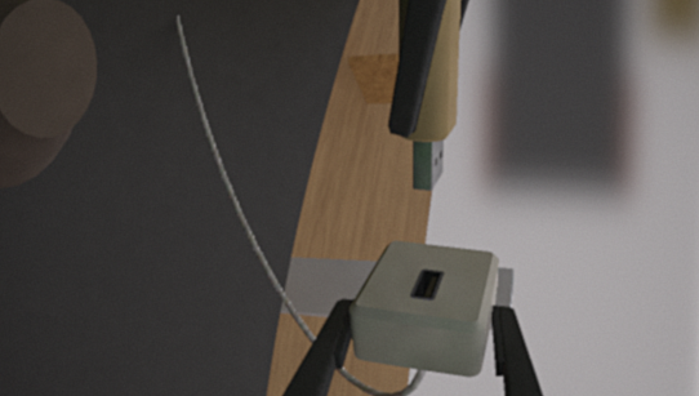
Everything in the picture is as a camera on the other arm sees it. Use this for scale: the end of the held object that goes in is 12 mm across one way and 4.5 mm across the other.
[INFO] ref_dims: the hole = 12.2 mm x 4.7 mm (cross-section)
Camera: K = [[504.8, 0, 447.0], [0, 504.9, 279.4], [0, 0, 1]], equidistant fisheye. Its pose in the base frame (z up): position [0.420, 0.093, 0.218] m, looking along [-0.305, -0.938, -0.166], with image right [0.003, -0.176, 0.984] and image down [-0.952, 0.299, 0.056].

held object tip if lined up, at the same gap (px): (428, 180)
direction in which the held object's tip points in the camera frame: [-0.03, 0.84, 0.54]
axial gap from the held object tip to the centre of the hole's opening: 28 mm
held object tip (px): (428, 180)
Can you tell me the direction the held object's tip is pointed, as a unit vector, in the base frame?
[-0.96, -0.26, -0.07]
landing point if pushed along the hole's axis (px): (427, 284)
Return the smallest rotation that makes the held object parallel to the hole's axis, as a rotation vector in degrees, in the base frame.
[0, 0, 0]
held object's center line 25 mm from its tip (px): (429, 72)
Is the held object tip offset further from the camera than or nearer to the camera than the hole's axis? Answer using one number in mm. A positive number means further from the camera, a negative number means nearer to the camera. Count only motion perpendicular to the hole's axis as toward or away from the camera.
0
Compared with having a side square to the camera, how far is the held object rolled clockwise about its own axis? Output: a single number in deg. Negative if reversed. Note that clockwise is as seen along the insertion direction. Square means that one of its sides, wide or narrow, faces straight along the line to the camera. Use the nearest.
13
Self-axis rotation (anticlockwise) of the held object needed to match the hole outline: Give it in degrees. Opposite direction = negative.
0
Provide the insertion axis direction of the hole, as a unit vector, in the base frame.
[-0.96, -0.26, -0.07]
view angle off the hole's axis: 56 deg
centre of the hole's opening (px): (427, 284)
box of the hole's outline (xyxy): [412, 270, 441, 298]
